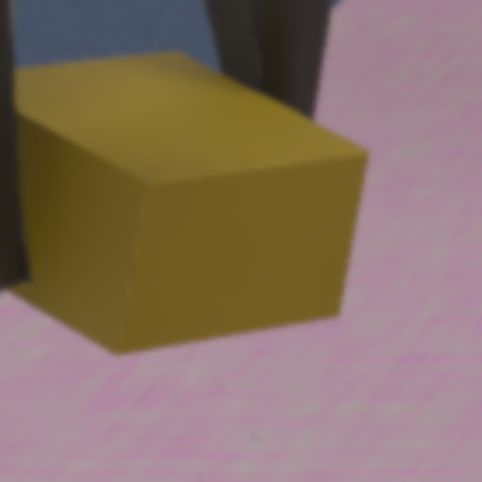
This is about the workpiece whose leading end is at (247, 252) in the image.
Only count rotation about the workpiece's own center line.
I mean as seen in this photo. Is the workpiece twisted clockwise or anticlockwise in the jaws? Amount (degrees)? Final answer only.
9.0 deg clockwise
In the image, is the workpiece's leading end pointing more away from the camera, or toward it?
Toward
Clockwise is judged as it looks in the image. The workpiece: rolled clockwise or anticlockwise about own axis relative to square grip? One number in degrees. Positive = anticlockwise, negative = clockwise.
-9.0
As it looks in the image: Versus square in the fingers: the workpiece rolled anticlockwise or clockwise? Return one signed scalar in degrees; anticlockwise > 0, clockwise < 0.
-9.0
